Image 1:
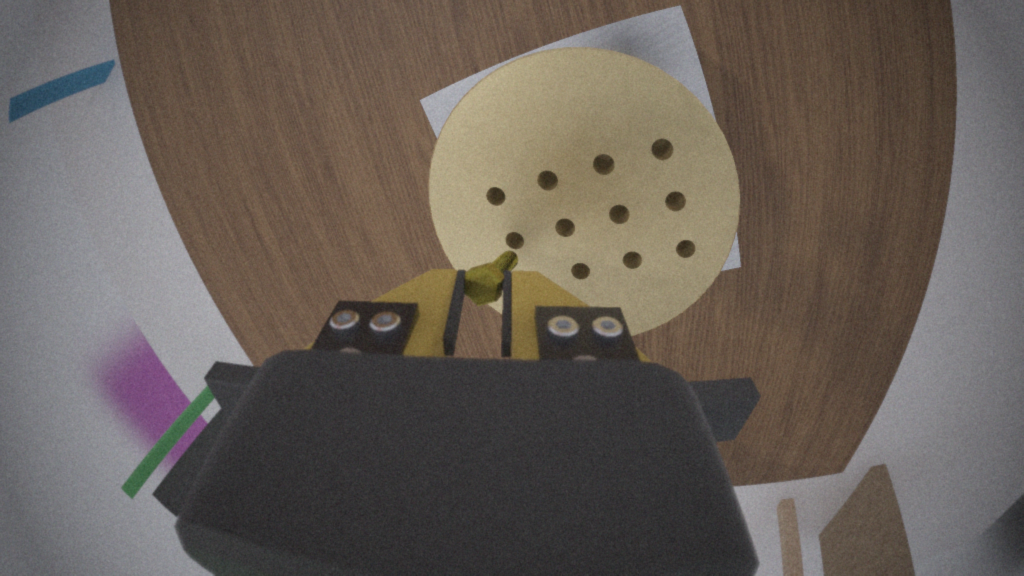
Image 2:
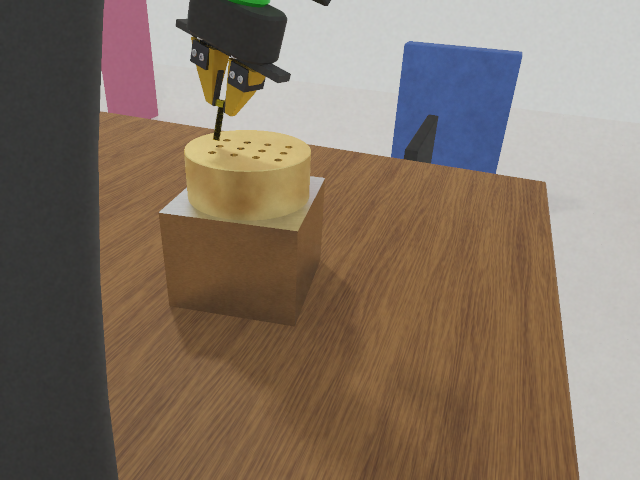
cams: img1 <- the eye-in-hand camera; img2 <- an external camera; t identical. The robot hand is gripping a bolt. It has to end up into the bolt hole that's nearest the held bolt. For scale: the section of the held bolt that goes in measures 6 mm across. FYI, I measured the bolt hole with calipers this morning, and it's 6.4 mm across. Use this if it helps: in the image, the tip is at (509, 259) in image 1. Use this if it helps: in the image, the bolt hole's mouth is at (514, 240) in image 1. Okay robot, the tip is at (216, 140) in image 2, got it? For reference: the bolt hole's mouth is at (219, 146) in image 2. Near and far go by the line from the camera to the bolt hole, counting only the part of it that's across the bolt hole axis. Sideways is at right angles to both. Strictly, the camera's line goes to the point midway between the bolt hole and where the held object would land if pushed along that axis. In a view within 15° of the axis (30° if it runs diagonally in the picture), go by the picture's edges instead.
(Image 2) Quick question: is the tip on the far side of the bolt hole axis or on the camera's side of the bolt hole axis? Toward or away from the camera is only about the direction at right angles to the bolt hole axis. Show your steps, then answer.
Image 2: tip at (216, 140), bolt hole at (219, 146)
Image 1: tip at (509, 259), bolt hole at (514, 240)
Let g be the gap along the axis, d the offset away from image 2's camera, and s the offset to the right in image 2
s ≈ -2.6 mm
In image 2 it looks 4.9 mm out along the axis: 0.95 g + 0.32 d = 4.9
In image 1 it looks 1.6 mm across the axis (right is positive): -0.94 d + 0.34 s = 1.6
Solving: g = 6.0 mm, d = -2.6 mm
So: camera's side

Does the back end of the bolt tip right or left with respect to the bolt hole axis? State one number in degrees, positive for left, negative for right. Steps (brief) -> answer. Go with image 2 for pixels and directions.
Tip at (216, 140)
30 mm back along its center line: (222, 101)
If it were straight, that would be at (214, 102)
The difference has a component of 8.0 px right
At about 1.31 px/mm, that's 8.0 / 1.31 = 6.1 mm
Its back end leans asin(6.1 / 30) = 12° that way, so its tip points left
So: -12

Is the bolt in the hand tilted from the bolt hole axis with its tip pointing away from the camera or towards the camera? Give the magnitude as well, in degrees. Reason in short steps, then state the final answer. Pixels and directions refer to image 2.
If it were straight, the bolt would be seen about 72° from end-on
It's seen about 83° from end-on
Its back end leans 83 - 72 = 11° away from the camera, so its tip points towards the camera
So: towards, 11°

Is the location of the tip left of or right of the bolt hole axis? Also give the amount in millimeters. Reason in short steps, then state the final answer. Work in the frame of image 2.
Tip at (216, 140), bolt hole at (219, 146)
Gap along the axis ≈ 6.0 mm
Pushed straight in, it lands at (216, 147)
Its miss has a component of 3.3 px left
Scale that way ≈ 1.26 px/mm
Offset = 3.3 / 1.26 = 2.6 mm
So: left, 2.6 mm

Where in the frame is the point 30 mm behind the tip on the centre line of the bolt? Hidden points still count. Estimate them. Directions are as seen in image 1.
(482, 285)

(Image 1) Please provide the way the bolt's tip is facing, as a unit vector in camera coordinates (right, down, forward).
[0.23, -0.29, 0.93]

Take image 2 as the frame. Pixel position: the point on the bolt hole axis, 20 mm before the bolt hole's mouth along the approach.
(218, 121)

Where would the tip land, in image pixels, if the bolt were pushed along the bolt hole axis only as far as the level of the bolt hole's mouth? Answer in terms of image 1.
(514, 250)
